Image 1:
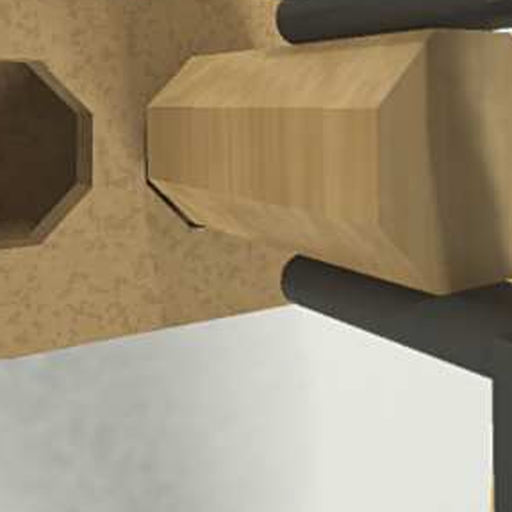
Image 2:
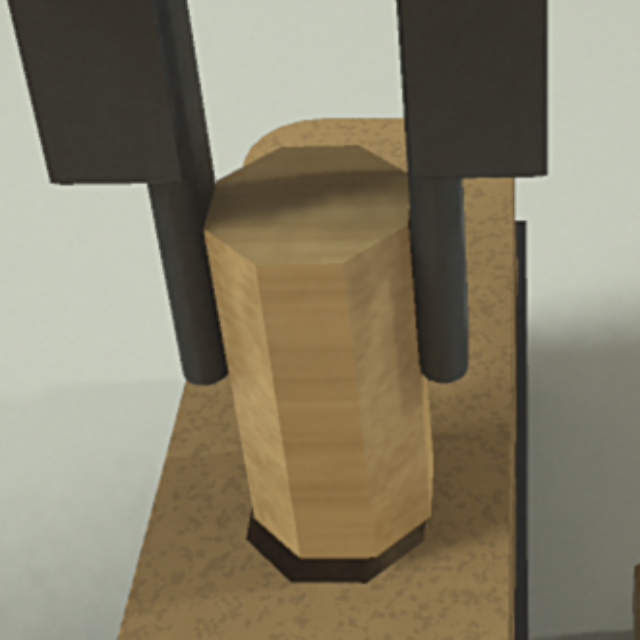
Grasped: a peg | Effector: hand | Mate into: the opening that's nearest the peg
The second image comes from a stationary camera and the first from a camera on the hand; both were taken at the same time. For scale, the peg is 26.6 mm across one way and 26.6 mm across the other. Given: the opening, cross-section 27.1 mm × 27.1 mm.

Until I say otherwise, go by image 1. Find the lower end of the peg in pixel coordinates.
[223, 138]

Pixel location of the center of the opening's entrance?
[220, 145]

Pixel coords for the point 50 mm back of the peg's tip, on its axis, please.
[444, 156]

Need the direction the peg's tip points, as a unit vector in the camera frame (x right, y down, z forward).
[-0.56, 0.00, 0.83]

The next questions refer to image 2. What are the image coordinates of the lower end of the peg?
[345, 489]

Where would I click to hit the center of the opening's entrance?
[338, 511]

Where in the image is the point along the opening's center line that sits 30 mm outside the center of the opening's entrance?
[320, 369]

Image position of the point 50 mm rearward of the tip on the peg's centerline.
[313, 228]

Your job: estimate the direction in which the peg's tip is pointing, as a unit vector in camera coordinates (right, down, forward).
[0.05, 0.82, 0.57]

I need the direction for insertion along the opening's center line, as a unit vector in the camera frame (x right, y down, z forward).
[0.05, 0.81, 0.59]

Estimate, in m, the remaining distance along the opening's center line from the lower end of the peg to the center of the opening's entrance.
0.0035 m

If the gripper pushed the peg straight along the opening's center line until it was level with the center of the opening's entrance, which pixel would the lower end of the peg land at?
[347, 504]

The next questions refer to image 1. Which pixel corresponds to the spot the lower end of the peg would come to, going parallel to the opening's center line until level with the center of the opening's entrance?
[213, 138]

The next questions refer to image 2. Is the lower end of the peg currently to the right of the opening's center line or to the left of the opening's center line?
right

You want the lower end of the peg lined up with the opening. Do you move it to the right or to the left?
left

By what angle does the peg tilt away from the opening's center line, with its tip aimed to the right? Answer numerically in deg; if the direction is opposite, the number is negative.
0

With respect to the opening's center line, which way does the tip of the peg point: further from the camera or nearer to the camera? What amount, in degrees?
nearer, 1°

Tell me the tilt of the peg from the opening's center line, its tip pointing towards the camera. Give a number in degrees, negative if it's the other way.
1

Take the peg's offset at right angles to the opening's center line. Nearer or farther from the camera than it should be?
farther

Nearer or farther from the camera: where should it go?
nearer
